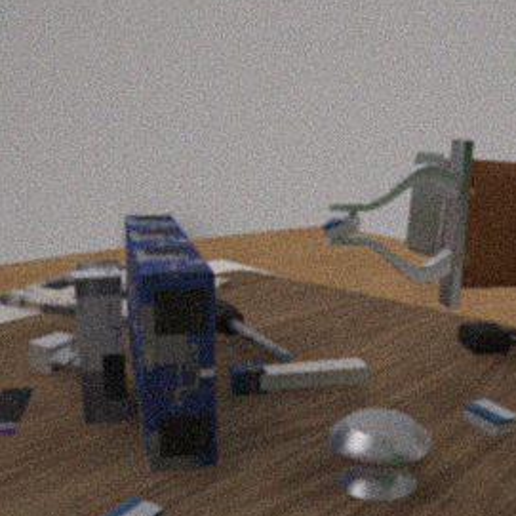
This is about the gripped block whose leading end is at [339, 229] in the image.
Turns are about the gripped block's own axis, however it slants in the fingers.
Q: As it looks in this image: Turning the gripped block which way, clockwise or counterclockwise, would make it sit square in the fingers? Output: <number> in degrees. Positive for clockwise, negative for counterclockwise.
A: 28

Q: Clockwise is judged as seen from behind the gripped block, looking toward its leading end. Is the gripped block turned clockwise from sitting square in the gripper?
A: Yes
